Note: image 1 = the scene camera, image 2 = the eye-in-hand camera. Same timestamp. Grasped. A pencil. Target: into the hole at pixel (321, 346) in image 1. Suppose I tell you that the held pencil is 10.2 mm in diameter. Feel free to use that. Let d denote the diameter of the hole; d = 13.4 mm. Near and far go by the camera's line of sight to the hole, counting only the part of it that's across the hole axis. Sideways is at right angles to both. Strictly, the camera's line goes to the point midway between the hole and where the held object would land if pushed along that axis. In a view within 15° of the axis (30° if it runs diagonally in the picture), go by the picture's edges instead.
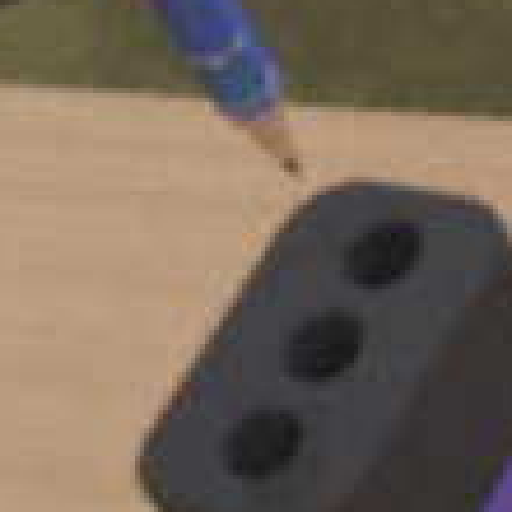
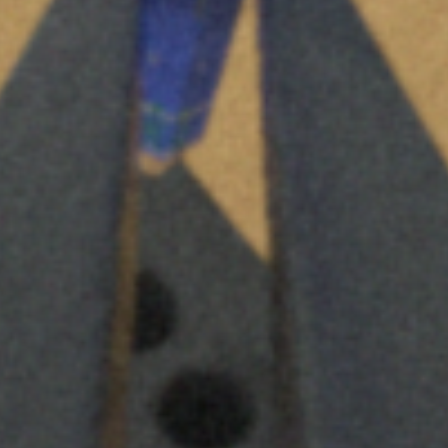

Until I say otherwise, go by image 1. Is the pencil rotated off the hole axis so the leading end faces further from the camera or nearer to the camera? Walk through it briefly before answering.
Leading end at [297, 175]
30 mm back along its center line: [213, 38]
If it were straight, that would be at [209, 32]
The difference has a component of 7.8 px nearer to the camera
At about 4.45 px/mm, that's 7.8 / 4.45 = 1.8 mm
Its back end leans asin(1.8 / 30) = 3° that way, so its leading end points further from the camera
Answer: further

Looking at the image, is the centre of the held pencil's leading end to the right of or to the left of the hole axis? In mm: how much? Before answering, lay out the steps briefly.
Leading end at [297, 175], hole at [321, 346]
Gap along the axis ≈ 31.6 mm
Pushed straight in, it lands at [383, 314]
Its miss has a component of 69.2 px to the right
Scale that way ≈ 6.59 px/mm
Offset = 69.2 / 6.59 = 10.5 mm
Answer: 10.5 mm right
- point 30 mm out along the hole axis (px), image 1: [237, 215]
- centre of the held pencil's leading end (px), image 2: [149, 175]
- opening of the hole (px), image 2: [131, 311]
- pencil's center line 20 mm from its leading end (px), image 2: [164, 116]
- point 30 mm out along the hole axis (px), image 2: [134, 251]
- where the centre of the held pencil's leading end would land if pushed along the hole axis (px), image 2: [145, 247]

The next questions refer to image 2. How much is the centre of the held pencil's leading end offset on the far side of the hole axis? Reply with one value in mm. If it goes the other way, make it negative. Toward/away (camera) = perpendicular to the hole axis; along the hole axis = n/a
10.5
